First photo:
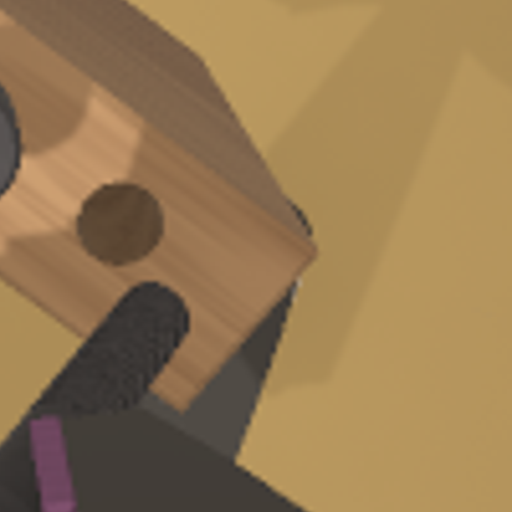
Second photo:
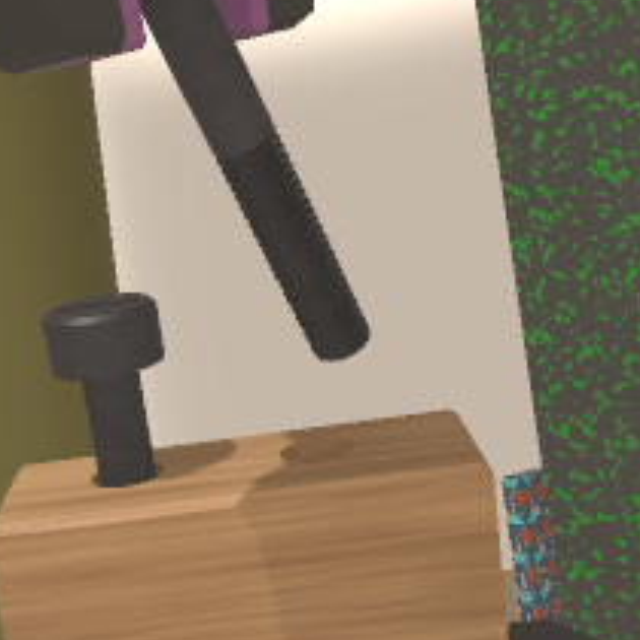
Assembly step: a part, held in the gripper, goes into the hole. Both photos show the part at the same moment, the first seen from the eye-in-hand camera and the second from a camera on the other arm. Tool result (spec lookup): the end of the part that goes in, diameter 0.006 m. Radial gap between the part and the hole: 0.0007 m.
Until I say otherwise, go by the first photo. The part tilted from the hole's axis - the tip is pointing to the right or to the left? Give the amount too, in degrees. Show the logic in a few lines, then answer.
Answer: Tip at (155, 314)
30 mm back along its center line: (20, 489)
If it were straight, that would be at (214, 485)
The difference has a component of 186.8 px to the left
At about 15.06 px/mm, that's 186.8 / 15.06 = 12.4 mm
Its rear end leans asin(12.4 / 30) = 24° that way, so its tip points to the right
Answer: right, 24°

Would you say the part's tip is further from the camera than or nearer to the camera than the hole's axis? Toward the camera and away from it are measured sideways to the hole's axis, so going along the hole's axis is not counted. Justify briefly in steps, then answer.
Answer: The first photo: tip at (155, 314), hole at (120, 224)
The second photo: tip at (342, 343), hole at (317, 449)
Let g be the gap along the axis, d the offset away from the first photo's camera, and s the offset to the right in the first photo
s ≈ 0.3 mm
In the first photo it looks 7.7 mm out along the axis: 0.34 g + 0.94 d = 7.7
In the second photo it looks 9.8 mm out along the axis: 0.95 g - 0.17 d + 0.27 s = 9.8
Solving: g = 11.0 mm, d = 4.2 mm
Answer: further
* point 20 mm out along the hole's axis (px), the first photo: (150, 311)
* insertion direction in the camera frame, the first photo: [0.03, -0.20, 0.98]
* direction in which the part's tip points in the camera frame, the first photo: [0.44, -0.24, 0.86]
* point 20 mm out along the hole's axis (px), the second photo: (292, 252)
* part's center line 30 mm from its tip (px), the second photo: (207, 65)
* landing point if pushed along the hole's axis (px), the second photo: (355, 451)
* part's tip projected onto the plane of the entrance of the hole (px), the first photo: (138, 266)
